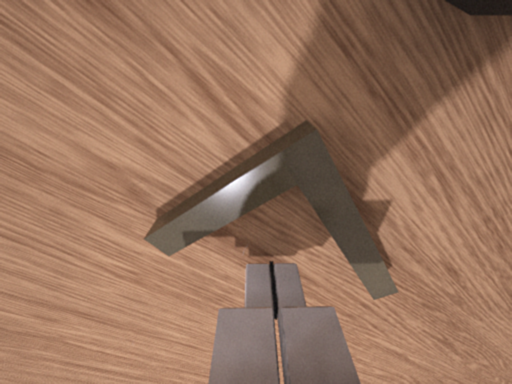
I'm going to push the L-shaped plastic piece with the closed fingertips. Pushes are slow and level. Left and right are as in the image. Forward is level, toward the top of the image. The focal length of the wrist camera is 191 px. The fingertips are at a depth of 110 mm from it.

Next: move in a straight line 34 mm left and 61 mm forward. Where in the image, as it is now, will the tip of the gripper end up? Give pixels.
(193, 171)

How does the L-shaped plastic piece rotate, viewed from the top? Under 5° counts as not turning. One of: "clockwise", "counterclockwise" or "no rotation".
clockwise

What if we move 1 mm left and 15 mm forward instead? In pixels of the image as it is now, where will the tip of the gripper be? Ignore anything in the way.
(270, 249)
